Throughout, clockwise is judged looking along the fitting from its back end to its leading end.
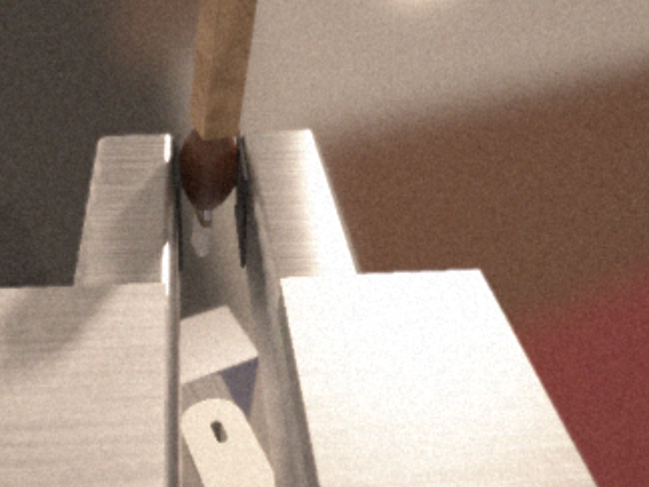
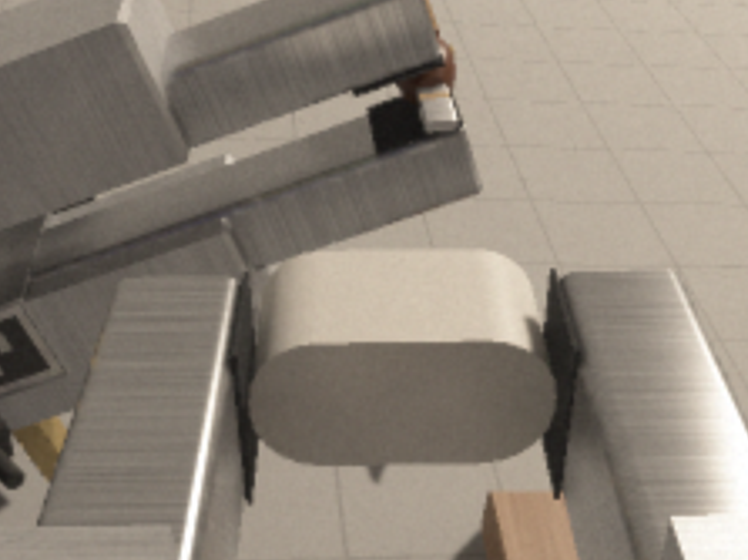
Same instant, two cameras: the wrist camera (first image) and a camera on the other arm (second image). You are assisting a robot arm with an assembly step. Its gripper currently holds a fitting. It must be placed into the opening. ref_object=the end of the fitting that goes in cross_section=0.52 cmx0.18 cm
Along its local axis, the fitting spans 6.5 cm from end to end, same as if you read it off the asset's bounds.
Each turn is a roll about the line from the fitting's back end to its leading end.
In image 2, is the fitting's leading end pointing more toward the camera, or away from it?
Toward

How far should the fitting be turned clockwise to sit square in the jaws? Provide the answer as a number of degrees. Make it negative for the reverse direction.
17

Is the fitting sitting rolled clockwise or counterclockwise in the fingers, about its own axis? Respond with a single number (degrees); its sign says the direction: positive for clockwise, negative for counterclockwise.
-17
